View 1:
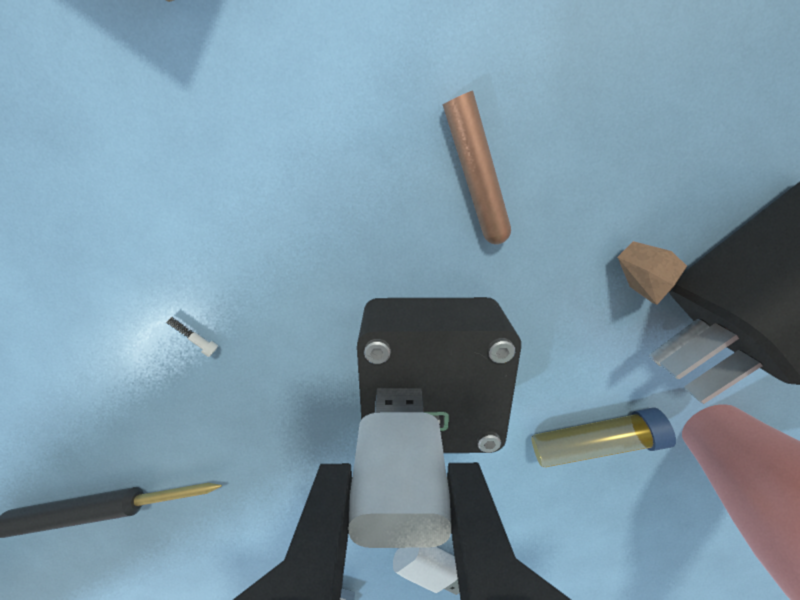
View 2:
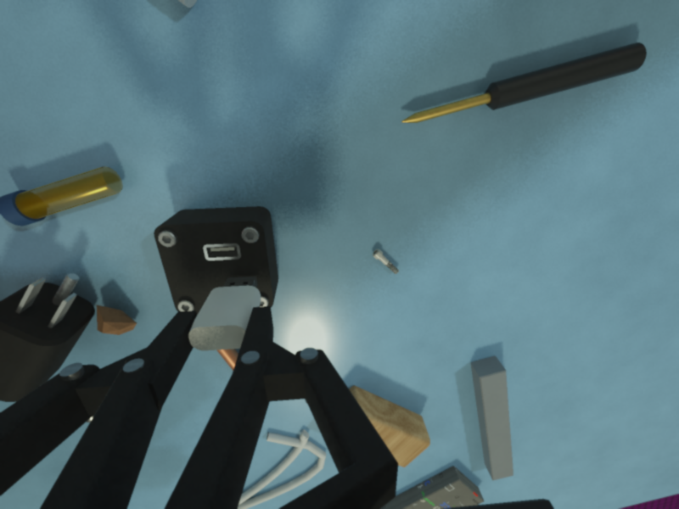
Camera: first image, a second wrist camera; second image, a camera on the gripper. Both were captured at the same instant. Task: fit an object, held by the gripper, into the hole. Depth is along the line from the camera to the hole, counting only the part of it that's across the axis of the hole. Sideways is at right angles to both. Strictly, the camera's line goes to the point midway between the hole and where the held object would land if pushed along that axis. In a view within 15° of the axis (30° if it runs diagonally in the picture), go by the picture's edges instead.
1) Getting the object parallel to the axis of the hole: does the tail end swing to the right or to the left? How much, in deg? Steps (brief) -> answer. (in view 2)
Leading end at (242, 281)
30 mm back along its center line: (223, 325)
If it were straight, that would be at (223, 325)
The difference has a component of 0.0 px to the right
At about 3.06 px/mm, that's 0.0 / 3.06 = 0.0 mm
Its tail end leans asin(0.0 / 30) = 0° that way
Answer: 0°

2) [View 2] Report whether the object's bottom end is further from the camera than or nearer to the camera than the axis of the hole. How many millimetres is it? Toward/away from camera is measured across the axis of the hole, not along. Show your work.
View 2: leading end at (242, 281), hole at (222, 252)
View 1: leading end at (399, 394), hole at (423, 421)
Let g be the gap along the axis, d the offset away from view 2's camera, and s the offset to the right in view 2
s ≈ 12.8 mm
In view 2 it looks 6.3 mm out along the axis: 0.48 g + 0.87 d - 0.08 s = 6.3
In view 1 it looks -7.3 mm out along the axis: 0.69 g - 0.57 d - 0.45 s = -7.3
Solving: g = 3.2 mm, d = 6.6 mm
Answer: Further, 6.6 mm

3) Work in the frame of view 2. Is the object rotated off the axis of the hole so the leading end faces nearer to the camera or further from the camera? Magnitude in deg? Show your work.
Leading end at (242, 281)
30 mm back along its center line: (223, 325)
If it were straight, that would be at (223, 325)
The difference has a component of 0.0 px nearer to the camera
At about 2.44 px/mm, that's 0.0 / 2.44 = 0.0 mm
Its tail end leans asin(0.0 / 30) = 0° that way
Answer: 0°
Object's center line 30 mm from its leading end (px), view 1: (399, 497)
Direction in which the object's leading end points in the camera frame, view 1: [-0.01, -0.41, 0.91]
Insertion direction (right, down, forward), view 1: [-0.01, -0.41, 0.91]
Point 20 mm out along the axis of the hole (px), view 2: (207, 275)
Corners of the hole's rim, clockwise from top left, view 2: (206, 247), (236, 245), (238, 256), (208, 258)
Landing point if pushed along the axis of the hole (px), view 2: (244, 277)
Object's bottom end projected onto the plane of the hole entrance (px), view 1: (399, 387)
